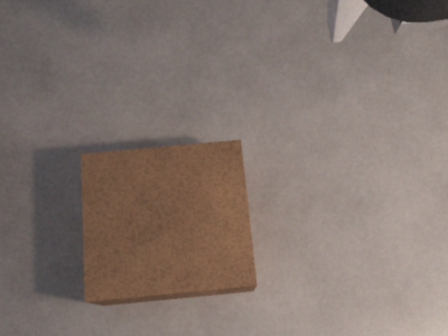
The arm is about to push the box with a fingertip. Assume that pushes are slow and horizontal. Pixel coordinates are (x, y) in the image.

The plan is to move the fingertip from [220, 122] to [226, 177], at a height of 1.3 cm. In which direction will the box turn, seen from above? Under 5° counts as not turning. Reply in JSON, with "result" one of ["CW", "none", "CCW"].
{"result": "CW"}
